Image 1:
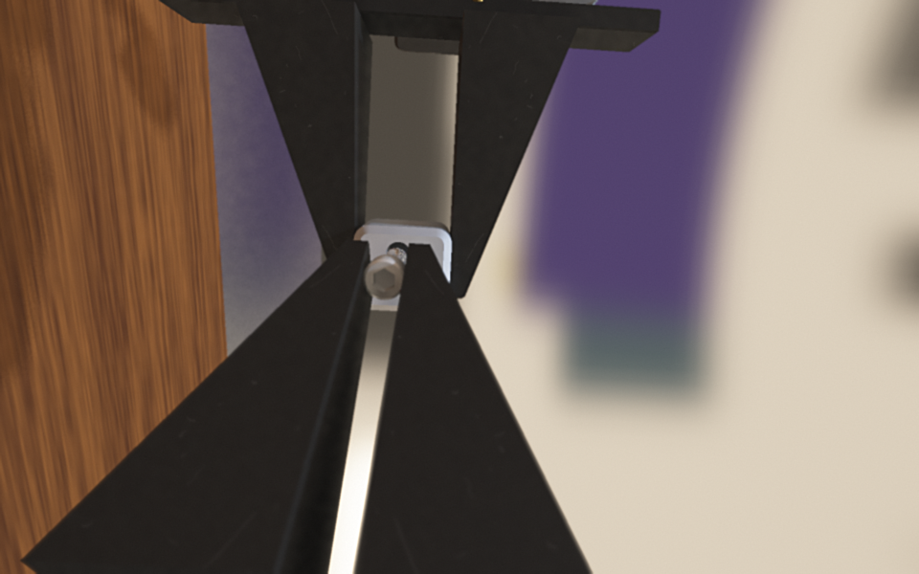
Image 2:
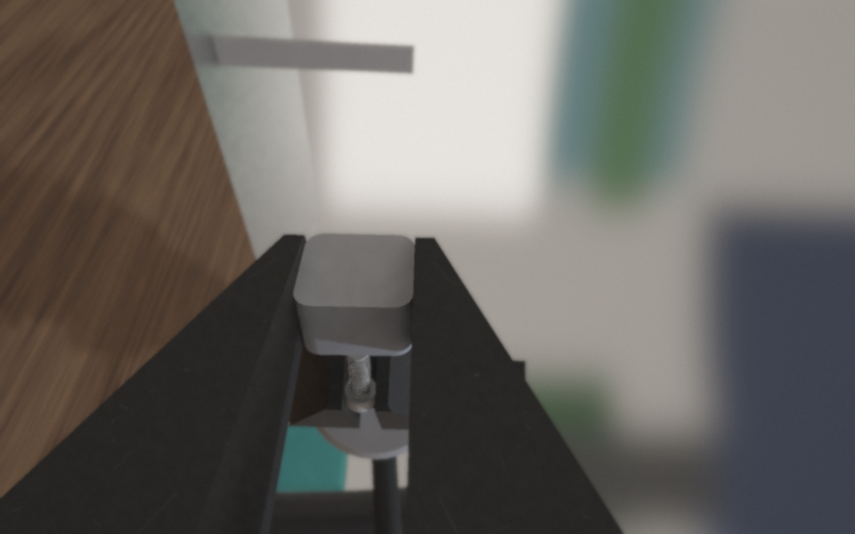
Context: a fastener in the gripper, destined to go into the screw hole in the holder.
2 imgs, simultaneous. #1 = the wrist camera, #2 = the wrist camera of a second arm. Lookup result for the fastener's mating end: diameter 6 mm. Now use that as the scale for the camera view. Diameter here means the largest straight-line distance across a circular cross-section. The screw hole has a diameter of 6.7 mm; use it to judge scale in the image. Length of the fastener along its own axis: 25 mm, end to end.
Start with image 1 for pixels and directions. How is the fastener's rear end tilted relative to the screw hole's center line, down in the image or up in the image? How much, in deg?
1 degree down

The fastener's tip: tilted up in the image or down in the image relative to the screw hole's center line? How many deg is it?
1 degree up

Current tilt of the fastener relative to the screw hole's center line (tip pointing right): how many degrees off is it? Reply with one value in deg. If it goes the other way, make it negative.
2

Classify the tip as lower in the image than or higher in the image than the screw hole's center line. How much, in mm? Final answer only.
0.2 mm lower

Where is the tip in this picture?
(396, 258)

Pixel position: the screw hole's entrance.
(398, 254)

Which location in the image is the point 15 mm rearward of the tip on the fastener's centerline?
(389, 270)

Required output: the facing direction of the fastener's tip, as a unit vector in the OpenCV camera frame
[0.00, -0.23, 0.97]

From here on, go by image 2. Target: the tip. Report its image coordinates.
(358, 351)

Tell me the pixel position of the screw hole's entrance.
(356, 336)

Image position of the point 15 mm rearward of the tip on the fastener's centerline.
(360, 380)

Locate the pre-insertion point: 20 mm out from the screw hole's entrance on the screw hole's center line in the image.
(361, 378)

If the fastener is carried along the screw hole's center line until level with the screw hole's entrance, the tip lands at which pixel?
(356, 335)

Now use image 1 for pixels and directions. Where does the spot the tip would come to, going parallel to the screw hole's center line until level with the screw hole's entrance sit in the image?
(398, 254)
